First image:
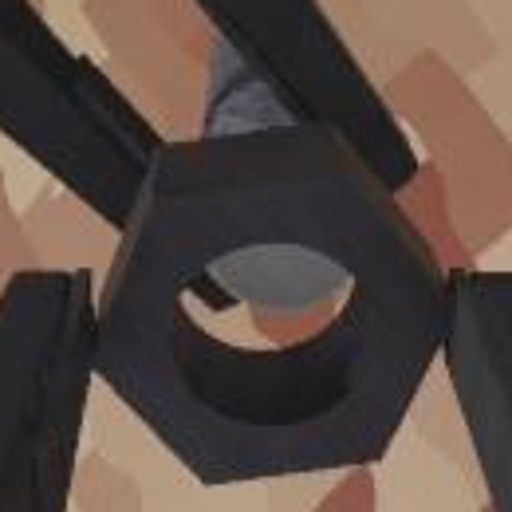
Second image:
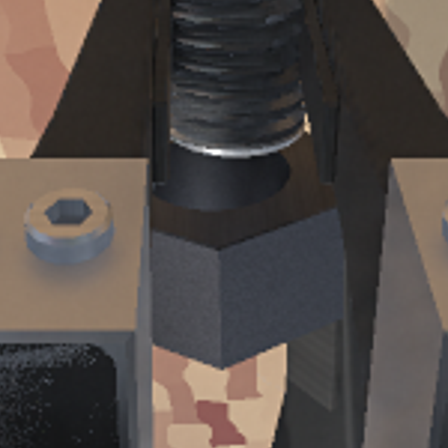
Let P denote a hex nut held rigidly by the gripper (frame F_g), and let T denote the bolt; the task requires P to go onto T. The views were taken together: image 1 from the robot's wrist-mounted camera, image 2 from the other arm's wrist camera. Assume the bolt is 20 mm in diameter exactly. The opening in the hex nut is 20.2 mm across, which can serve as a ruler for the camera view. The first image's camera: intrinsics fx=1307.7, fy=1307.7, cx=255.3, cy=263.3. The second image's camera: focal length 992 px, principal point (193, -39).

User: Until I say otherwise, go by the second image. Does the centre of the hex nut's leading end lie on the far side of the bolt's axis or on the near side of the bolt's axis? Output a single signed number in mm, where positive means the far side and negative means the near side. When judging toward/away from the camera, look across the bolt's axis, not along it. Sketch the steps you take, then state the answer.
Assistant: The second image: leading end at (215, 170), bolt at (232, 125)
The first image: leading end at (264, 268), bolt at (283, 237)
Let g be the gap along the axis, d the offset away from the second image's camera, and s the offset to the right in the second image
s ≈ -2.3 mm
In the second image it looks 6.0 mm out along the axis: 0.91 g - 0.42 d = 6.0
In the first image it looks 3.3 mm out along the axis: 0.38 g + 0.74 d - 0.55 s = 3.3
Solving: g = 6.4 mm, d = -0.5 mm
So: -0.5
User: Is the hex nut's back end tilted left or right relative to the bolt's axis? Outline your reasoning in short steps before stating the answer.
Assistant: Leading end at (215, 170)
10 mm back along its center line: (217, 235)
If it were straight, that would be at (214, 236)
The difference has a component of 2.3 px right
At about 7.29 px/mm, that's 2.3 / 7.29 = 0.3 mm
Its back end leans asin(0.3 / 10) = 2° that way, so its leading end points left
So: right
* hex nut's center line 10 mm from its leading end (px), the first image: (269, 307)
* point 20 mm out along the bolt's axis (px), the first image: (286, 314)
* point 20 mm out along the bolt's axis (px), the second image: (231, 257)
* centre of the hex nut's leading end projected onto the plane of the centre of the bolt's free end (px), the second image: (215, 126)
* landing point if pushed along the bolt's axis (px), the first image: (264, 246)
